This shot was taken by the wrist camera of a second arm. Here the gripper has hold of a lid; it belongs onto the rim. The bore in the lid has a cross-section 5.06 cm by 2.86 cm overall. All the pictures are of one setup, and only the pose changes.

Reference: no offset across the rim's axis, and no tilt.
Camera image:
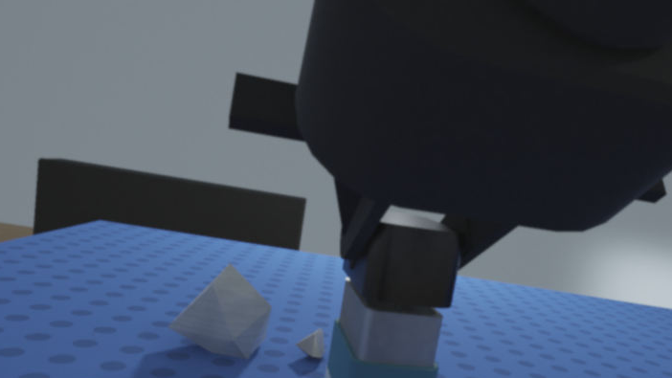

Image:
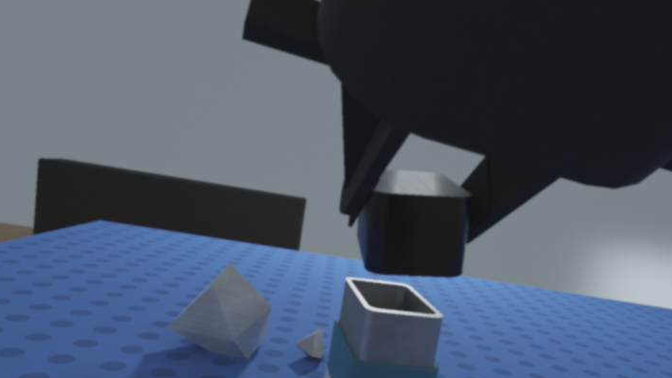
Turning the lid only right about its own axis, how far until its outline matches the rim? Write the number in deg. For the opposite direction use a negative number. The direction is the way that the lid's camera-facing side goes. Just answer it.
6

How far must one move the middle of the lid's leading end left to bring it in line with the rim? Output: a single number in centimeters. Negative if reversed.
0.24

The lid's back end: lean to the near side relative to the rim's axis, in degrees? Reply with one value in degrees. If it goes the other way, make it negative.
8
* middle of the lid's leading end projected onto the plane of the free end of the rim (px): [396, 301]
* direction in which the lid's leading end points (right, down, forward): [-0.07, 0.96, 0.28]
